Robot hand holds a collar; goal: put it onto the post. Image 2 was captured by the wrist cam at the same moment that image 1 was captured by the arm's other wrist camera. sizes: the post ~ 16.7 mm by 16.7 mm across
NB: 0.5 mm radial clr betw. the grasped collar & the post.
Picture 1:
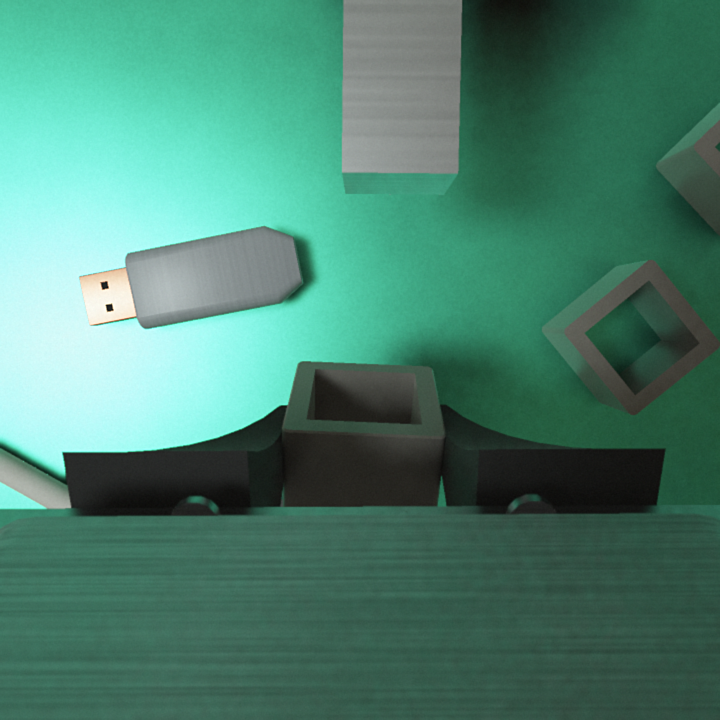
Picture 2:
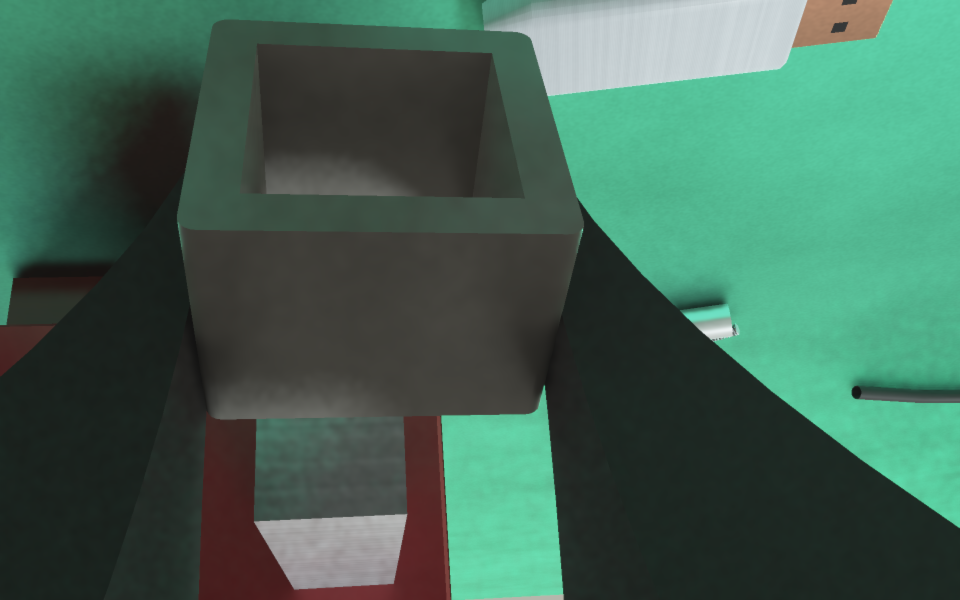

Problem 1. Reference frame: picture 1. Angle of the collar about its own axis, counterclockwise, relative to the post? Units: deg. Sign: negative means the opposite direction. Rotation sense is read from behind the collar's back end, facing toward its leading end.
0
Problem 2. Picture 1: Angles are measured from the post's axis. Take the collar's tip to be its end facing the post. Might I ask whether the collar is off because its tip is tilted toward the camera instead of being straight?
Yes
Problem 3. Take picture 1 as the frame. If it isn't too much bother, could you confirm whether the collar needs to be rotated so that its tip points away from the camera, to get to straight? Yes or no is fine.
Yes
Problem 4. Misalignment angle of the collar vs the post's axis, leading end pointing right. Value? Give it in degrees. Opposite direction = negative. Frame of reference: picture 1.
2
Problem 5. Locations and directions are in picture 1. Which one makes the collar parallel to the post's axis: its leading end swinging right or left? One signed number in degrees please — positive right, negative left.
-2
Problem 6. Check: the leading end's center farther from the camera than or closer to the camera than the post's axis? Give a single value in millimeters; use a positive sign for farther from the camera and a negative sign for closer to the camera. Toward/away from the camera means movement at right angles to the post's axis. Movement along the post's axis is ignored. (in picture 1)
2.7
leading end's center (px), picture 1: [364, 394]
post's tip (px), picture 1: [397, 184]
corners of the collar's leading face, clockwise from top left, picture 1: [297, 359], [432, 365], [447, 437], [281, 430]
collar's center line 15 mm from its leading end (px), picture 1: [360, 470]
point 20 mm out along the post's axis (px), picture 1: [395, 312]
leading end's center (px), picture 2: [372, 300]
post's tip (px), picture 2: [330, 443]
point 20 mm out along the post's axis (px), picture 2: [323, 387]
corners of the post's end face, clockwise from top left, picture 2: [257, 376], [401, 371], [407, 514], [253, 521]
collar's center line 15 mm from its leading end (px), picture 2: [379, 152]
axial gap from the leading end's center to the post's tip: 33.6 mm
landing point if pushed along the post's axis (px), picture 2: [371, 418]
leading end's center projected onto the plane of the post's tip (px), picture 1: [367, 187]
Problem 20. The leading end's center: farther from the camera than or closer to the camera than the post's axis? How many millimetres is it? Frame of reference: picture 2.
farther, 2.6 mm
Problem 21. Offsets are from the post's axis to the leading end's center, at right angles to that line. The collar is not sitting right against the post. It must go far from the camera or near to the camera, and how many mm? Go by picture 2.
Near to the camera, by 2.6 mm.
